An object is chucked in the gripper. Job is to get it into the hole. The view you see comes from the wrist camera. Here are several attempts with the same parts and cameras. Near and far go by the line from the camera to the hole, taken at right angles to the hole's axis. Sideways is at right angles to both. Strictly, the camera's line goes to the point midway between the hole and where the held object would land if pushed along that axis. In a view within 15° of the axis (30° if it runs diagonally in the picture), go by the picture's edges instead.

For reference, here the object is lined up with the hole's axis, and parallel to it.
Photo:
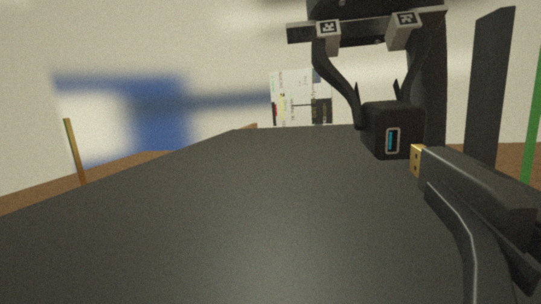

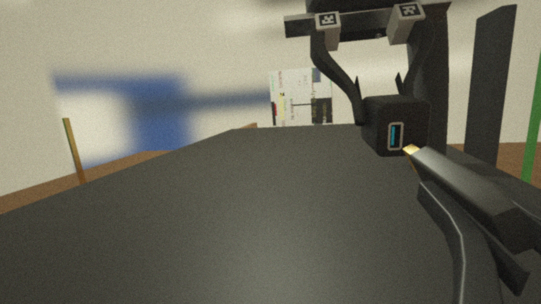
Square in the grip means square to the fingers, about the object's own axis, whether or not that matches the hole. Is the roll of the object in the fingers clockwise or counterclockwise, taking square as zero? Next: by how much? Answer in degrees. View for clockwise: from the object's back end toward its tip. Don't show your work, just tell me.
counterclockwise, 28°
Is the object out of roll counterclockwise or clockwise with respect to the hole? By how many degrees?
counterclockwise, 28°
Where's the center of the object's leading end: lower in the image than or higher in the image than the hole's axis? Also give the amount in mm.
lower, 4.1 mm
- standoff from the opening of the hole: 20.5 mm

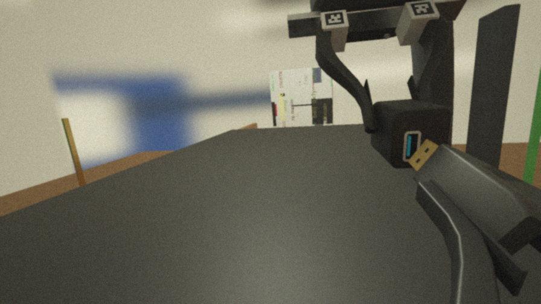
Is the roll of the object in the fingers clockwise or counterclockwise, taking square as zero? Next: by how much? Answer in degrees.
clockwise, 31°
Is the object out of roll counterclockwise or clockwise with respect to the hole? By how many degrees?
clockwise, 32°
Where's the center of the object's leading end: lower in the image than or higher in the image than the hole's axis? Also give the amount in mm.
0.0 mm
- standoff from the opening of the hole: 9.0 mm

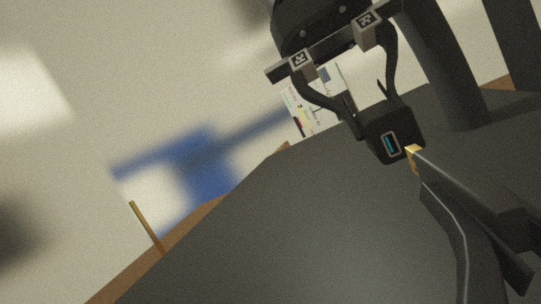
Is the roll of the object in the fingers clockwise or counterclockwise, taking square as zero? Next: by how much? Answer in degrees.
counterclockwise, 20°
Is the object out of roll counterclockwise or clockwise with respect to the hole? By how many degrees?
clockwise, 4°
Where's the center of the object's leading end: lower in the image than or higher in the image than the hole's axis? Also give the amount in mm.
higher, 2.5 mm
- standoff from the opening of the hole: 30.2 mm

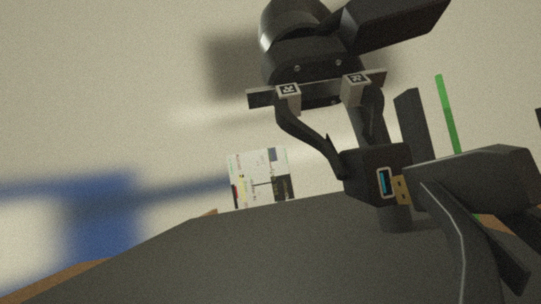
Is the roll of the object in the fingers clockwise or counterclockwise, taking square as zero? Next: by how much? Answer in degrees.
counterclockwise, 11°
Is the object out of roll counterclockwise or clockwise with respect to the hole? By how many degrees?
counterclockwise, 1°
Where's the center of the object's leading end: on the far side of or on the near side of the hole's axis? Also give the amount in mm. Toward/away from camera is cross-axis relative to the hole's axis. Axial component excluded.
far side, 0.9 mm
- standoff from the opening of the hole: 9.1 mm

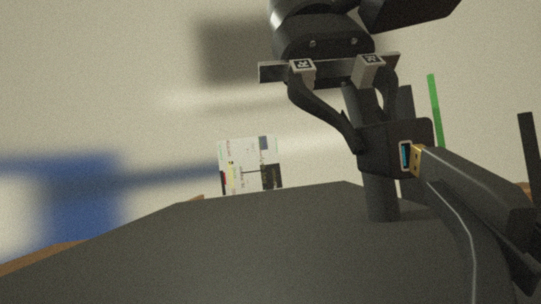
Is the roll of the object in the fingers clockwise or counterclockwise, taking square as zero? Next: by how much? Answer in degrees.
0°
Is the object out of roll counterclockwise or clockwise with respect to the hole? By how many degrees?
clockwise, 2°
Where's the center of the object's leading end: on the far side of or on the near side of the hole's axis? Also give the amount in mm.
near side, 4.0 mm
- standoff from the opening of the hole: 10.7 mm

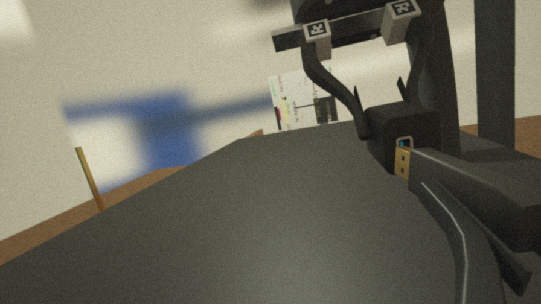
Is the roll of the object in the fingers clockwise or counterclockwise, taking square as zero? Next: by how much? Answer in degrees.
0°
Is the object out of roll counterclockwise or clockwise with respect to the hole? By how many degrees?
clockwise, 7°
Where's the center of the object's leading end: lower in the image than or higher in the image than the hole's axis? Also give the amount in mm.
lower, 1.1 mm
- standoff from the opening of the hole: 7.5 mm

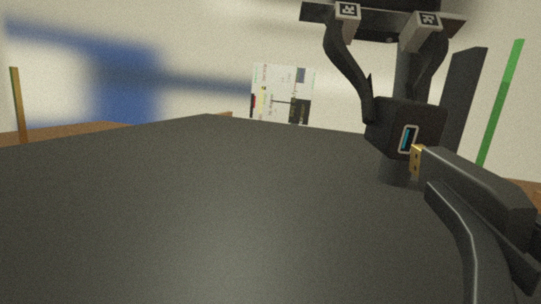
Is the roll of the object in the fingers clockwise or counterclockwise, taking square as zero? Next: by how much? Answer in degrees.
0°
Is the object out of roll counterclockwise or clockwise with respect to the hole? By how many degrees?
counterclockwise, 11°
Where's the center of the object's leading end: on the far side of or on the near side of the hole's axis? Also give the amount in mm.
near side, 2.1 mm
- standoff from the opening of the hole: 15.9 mm
